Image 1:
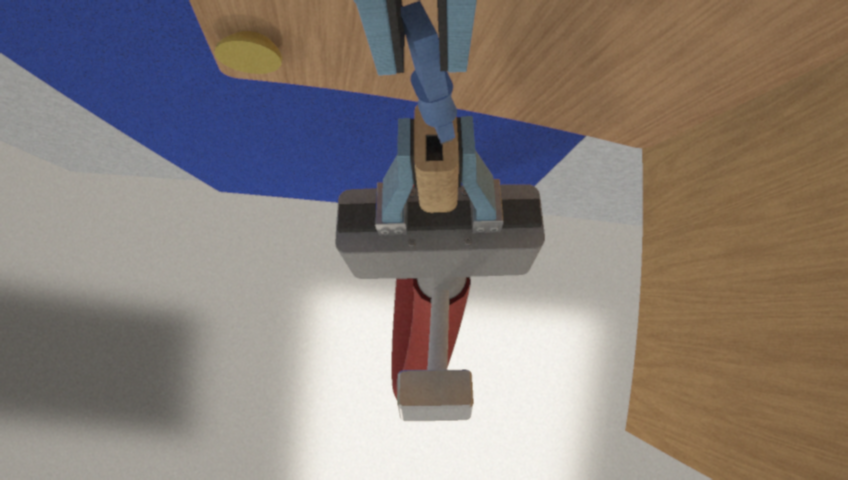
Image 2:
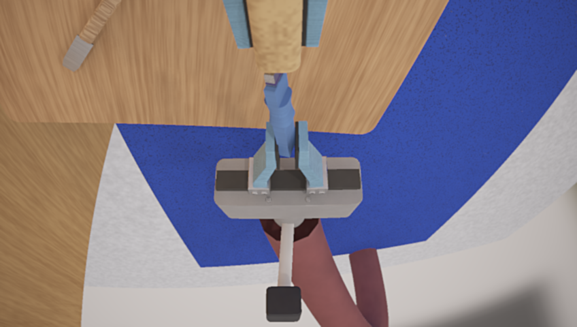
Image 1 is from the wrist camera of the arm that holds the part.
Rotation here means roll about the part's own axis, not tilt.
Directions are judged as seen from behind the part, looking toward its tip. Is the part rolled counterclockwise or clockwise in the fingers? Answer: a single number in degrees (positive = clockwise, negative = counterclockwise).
-19
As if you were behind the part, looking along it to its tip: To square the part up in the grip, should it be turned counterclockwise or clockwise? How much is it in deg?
clockwise, 19°
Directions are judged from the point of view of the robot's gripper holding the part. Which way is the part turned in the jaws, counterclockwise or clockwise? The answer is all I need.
counterclockwise
